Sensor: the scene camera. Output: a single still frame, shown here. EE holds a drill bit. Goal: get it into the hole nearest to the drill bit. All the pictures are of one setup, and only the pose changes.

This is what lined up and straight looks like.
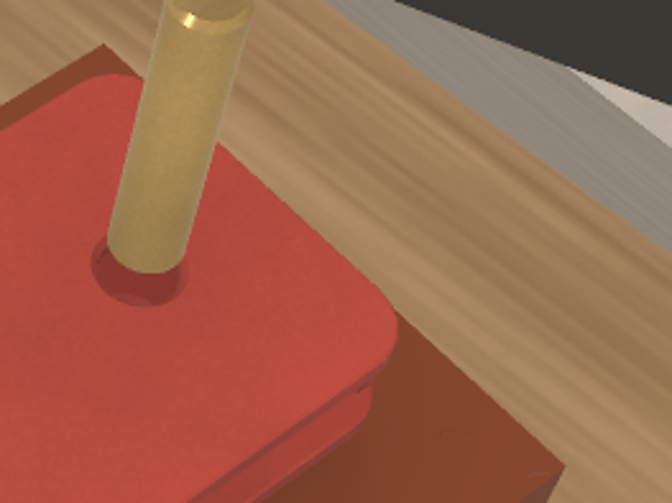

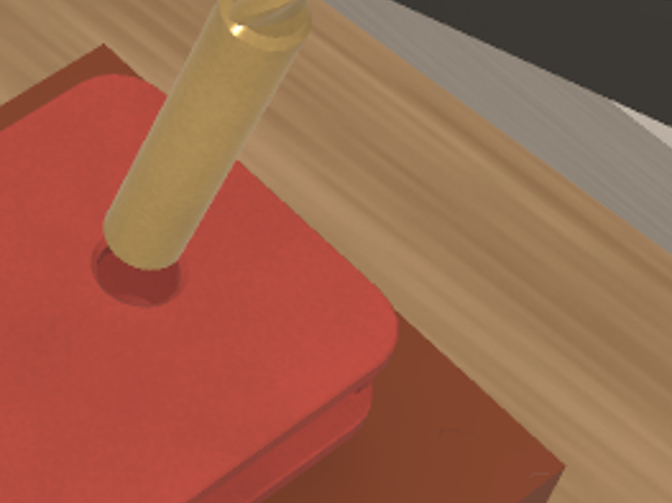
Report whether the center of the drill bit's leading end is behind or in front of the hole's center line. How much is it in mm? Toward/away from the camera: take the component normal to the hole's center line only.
13.6 mm in front
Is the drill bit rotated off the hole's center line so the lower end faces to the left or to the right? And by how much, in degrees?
8° left
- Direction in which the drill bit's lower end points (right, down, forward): [-0.17, 0.52, 0.84]

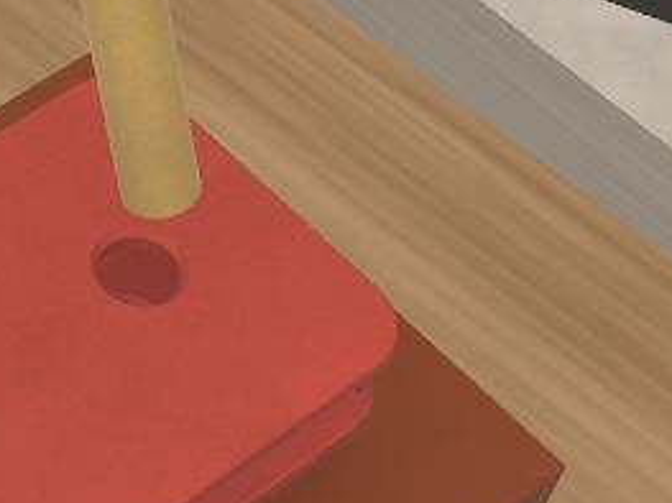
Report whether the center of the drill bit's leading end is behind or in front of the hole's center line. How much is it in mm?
2.4 mm behind
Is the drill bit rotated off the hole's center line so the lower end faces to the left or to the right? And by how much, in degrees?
19° right
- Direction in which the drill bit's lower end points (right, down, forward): [0.23, 0.74, 0.63]

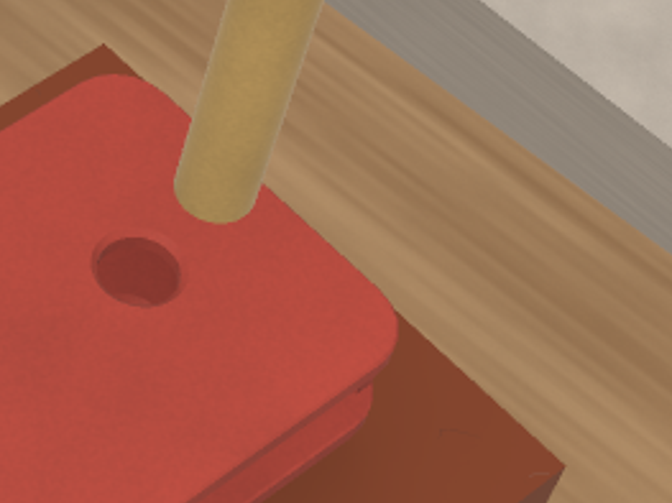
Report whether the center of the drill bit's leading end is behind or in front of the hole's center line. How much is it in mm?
3.8 mm in front
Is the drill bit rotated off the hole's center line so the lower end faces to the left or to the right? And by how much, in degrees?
1° left
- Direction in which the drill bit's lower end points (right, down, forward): [-0.06, 0.57, 0.82]

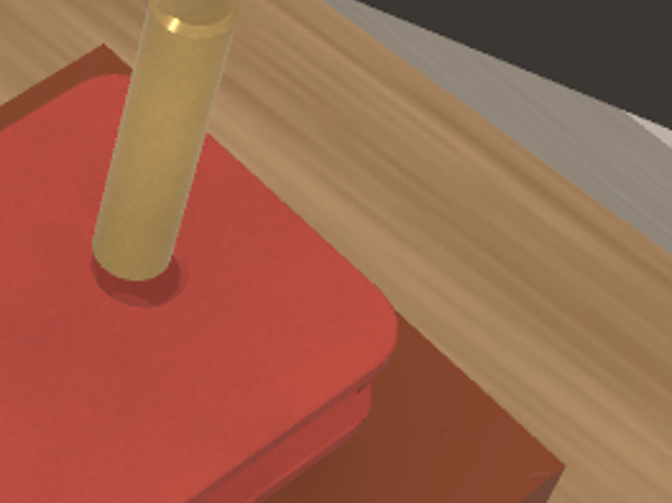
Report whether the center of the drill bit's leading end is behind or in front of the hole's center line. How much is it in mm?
3.9 mm in front
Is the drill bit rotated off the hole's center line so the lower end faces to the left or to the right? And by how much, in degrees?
0°
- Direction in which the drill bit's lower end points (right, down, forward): [-0.06, 0.61, 0.79]

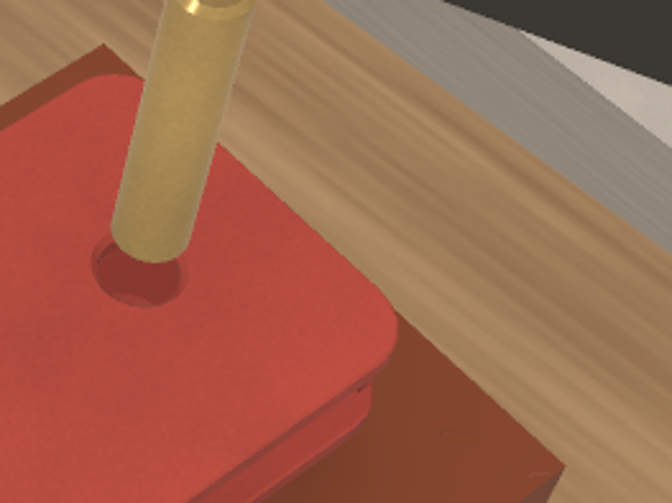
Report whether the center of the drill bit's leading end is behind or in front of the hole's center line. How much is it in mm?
0.0 mm
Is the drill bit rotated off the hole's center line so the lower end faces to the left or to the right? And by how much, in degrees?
0°
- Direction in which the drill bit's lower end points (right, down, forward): [-0.05, 0.61, 0.79]

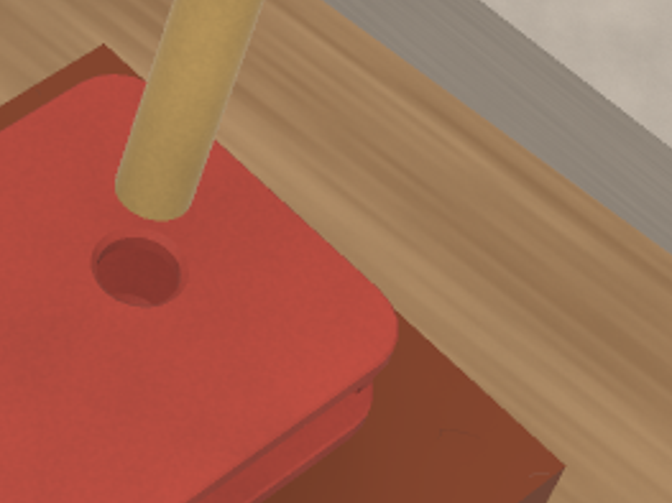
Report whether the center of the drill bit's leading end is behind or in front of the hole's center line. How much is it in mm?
4.7 mm behind
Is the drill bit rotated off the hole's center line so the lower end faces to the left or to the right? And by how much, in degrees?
3° left
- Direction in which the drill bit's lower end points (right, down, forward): [-0.13, 0.67, 0.73]

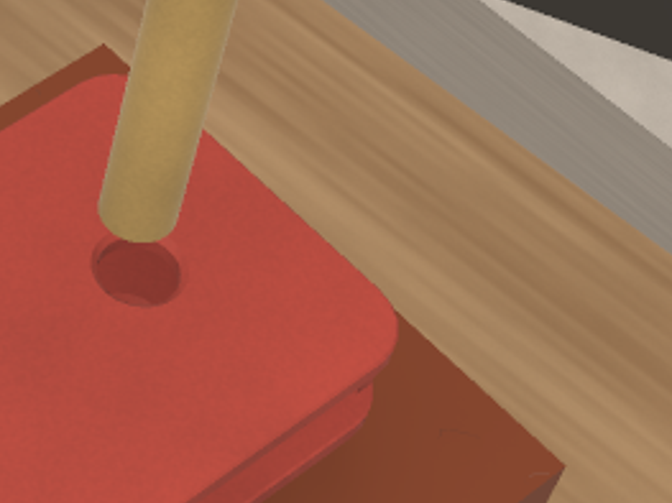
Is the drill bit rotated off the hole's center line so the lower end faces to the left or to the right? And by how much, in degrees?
0°
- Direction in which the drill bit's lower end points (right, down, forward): [-0.06, 0.61, 0.79]
